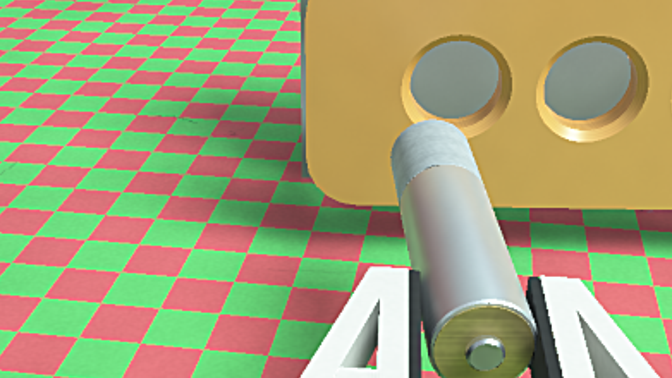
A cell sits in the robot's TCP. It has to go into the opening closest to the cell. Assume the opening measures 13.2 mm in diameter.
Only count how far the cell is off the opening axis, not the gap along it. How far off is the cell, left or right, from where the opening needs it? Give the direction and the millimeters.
5 mm left
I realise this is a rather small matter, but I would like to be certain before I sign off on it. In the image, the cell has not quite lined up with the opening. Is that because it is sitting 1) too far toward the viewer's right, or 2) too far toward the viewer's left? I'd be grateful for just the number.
2
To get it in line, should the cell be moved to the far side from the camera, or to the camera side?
To the camera side, 3 mm.
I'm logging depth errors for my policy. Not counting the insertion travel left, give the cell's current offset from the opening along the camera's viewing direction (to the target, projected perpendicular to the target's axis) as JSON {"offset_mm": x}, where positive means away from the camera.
{"offset_mm": 3}
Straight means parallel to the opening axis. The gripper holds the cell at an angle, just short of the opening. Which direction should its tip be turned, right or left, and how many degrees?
Right, 2.8 degrees
